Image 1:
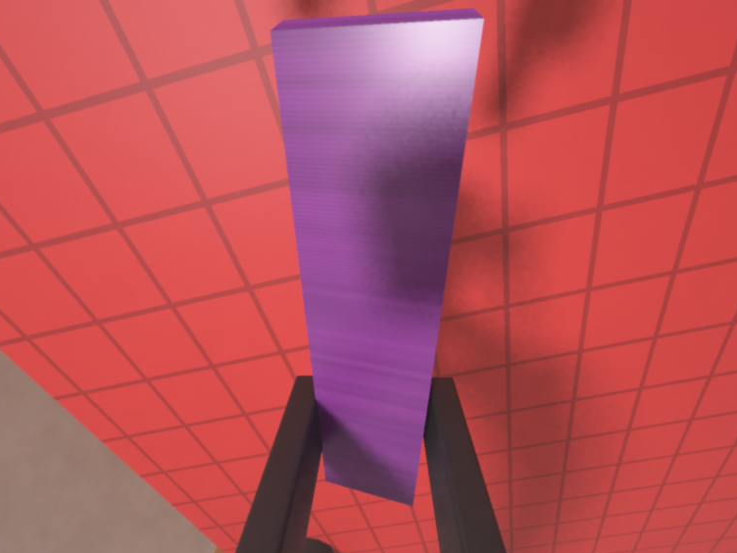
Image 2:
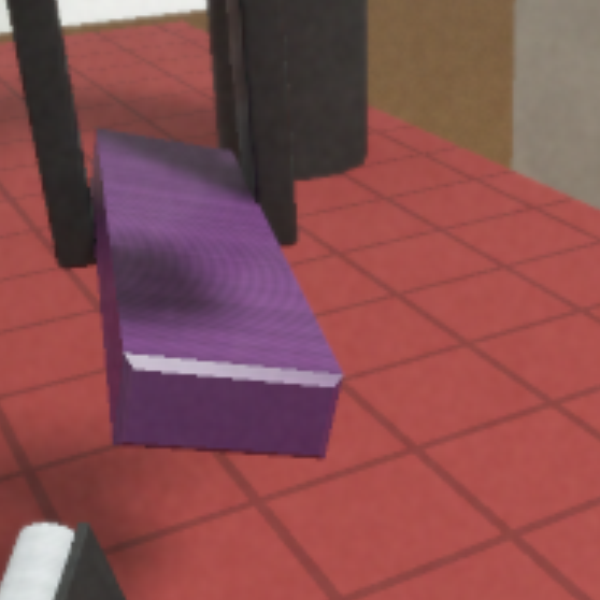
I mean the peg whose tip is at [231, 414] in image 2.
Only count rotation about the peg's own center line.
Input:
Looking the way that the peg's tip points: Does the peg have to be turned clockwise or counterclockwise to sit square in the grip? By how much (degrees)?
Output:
14° clockwise
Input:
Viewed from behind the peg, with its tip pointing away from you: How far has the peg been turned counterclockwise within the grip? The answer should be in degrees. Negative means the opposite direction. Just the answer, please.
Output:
14
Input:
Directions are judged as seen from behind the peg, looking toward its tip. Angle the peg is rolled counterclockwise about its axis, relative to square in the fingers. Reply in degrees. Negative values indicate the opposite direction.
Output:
14
